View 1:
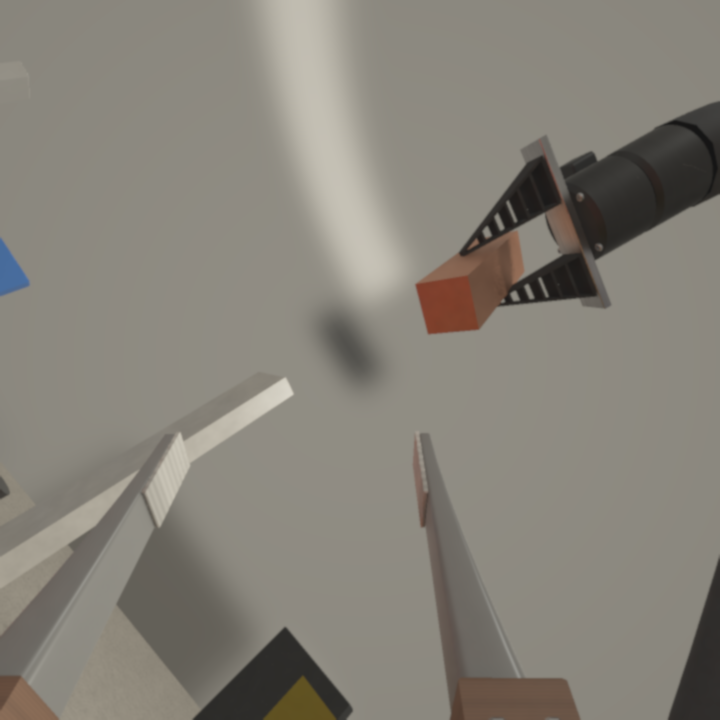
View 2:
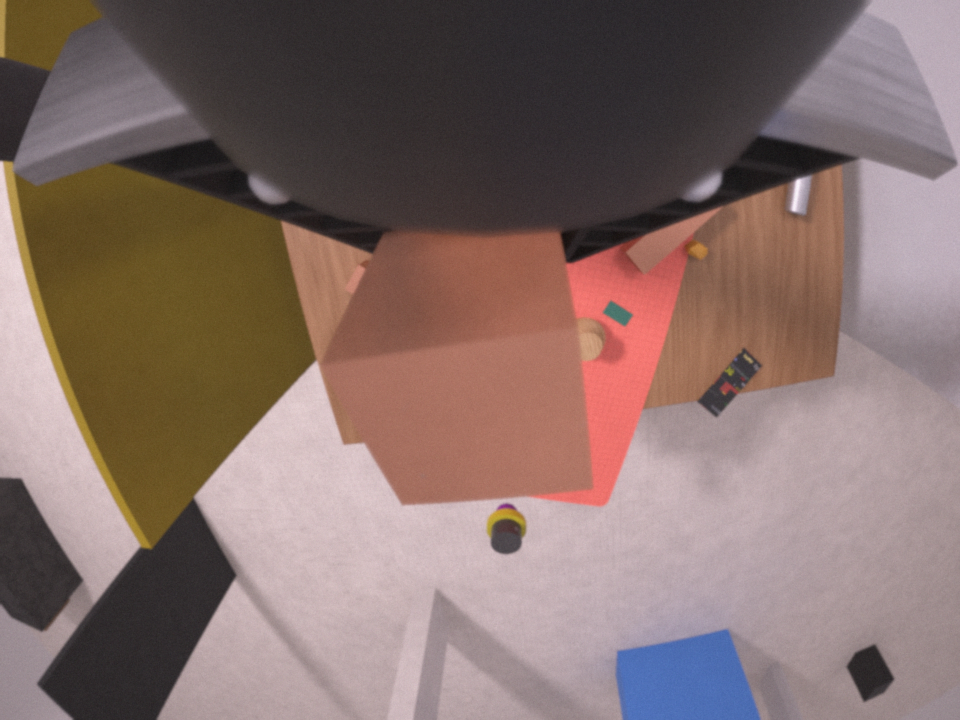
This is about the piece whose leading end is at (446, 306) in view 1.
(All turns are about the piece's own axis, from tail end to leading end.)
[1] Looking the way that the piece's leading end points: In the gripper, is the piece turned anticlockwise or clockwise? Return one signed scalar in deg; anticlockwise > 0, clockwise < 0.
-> 12.1
